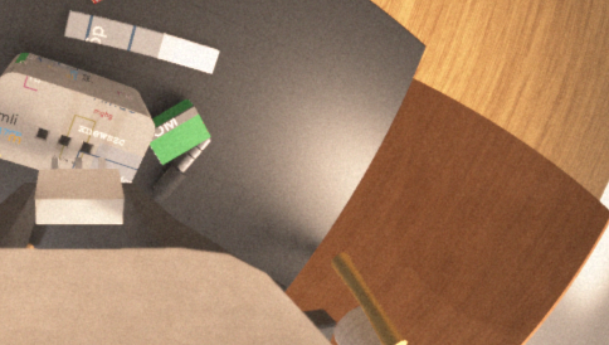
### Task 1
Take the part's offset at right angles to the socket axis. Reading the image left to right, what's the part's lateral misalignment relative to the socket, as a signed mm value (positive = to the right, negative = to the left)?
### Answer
+7.6 mm

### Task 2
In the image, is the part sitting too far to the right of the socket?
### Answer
Yes

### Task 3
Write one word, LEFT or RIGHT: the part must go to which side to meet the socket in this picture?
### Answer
LEFT

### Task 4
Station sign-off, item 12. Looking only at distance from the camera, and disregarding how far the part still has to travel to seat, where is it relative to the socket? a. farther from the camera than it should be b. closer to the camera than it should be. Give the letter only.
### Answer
a

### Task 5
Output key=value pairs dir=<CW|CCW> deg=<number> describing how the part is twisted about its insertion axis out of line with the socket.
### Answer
dir=CCW deg=19

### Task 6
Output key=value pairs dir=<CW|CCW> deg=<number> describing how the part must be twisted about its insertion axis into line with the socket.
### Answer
dir=CW deg=19
